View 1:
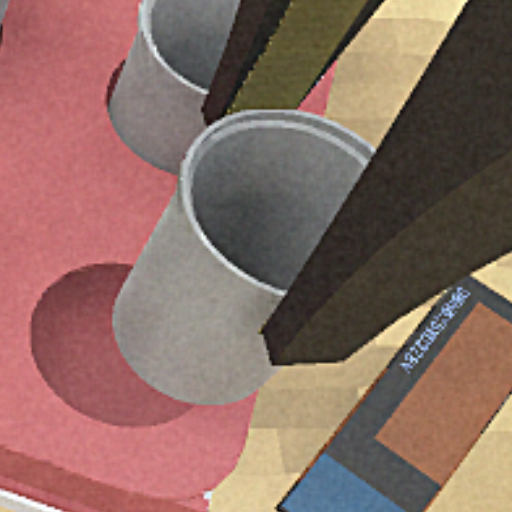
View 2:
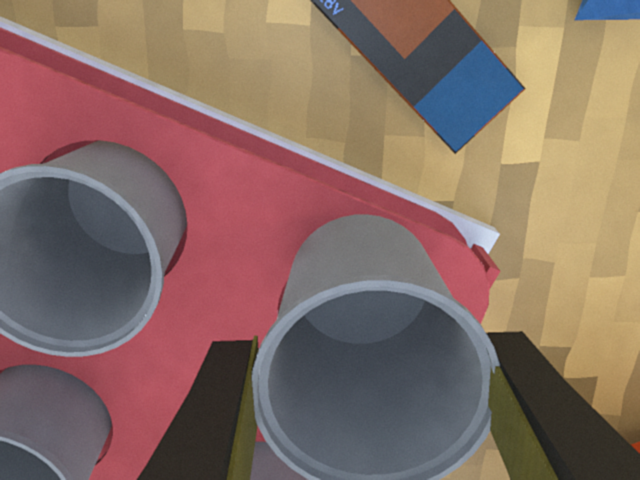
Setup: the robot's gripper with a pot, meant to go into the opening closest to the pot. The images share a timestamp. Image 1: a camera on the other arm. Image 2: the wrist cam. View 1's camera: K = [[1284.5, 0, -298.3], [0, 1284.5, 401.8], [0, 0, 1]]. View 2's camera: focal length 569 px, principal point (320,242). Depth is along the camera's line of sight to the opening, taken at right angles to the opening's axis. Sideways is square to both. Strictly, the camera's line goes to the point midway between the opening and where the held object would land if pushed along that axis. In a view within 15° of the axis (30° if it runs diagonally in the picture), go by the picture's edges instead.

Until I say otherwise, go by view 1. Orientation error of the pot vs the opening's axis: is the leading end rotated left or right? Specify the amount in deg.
left, 1°
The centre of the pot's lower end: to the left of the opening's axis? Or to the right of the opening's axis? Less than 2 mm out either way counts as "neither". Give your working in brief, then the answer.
Leading end at (194,331), opening at (122,342)
Gap along the axis ≈ 6.8 mm
Pushed straight in, it lands at (183,346)
Its miss has a component of 52.0 px right
Scale that way ≈ 5.04 px/mm
Offset = 52.0 / 5.04 = 10.3 mm
So: right
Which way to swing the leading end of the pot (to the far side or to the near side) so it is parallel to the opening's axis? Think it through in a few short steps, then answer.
Leading end at (194,331)
30 mm back along its center line: (259,249)
If it were straight, that would be at (253,253)
The difference has a component of 6.0 px to the far side
At about 4.61 px/mm, that's 6.0 / 4.61 = 1.3 mm
Its rear end leans asin(1.3 / 30) = 2° that way, so its leading end points to the near side
So: far side
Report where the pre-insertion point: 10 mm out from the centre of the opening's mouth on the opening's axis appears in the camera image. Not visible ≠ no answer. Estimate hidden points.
(137,319)
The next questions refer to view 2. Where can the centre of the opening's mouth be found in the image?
(352,315)
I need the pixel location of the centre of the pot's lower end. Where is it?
(361,282)
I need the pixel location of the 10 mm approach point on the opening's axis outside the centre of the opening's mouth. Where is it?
(355,335)
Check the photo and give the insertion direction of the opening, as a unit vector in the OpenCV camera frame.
[-0.01, -0.37, 0.93]
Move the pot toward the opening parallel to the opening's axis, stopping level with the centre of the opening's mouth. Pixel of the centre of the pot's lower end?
(358,270)
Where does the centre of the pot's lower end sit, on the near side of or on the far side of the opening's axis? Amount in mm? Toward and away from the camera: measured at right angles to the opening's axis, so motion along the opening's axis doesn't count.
near side, 12.0 mm
